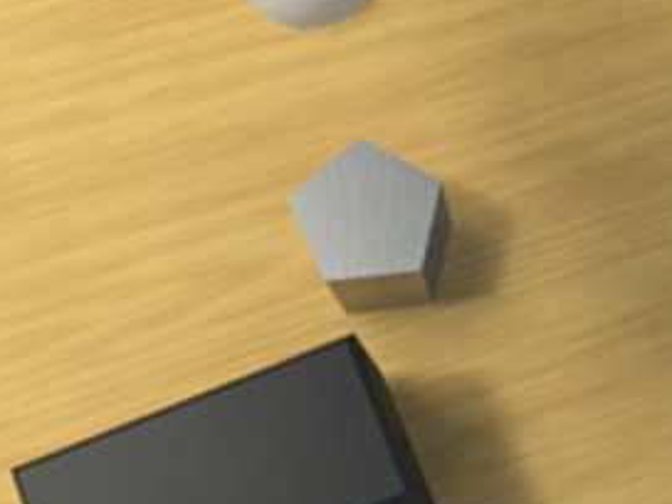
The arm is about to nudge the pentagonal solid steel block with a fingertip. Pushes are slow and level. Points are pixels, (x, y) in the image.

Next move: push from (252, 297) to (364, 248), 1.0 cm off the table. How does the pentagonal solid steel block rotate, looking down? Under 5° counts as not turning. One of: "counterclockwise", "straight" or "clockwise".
straight
